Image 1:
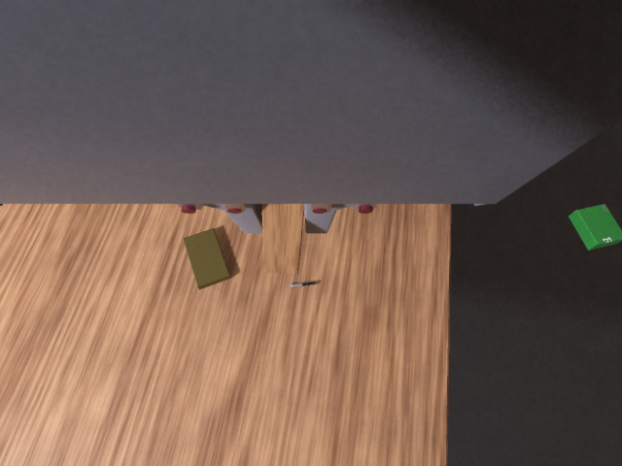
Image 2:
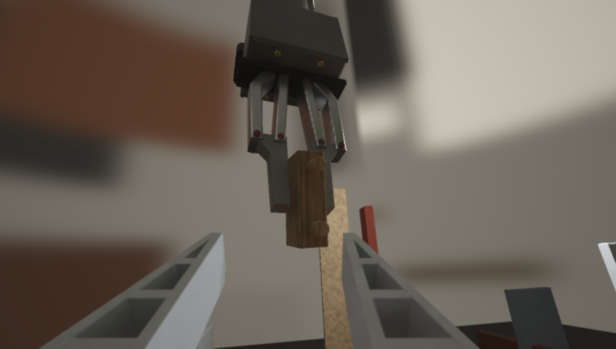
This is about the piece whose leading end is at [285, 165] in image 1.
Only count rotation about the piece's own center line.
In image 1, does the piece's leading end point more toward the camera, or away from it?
away
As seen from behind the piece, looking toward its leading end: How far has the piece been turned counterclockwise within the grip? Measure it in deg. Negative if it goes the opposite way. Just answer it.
-4
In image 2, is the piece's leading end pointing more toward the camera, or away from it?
toward
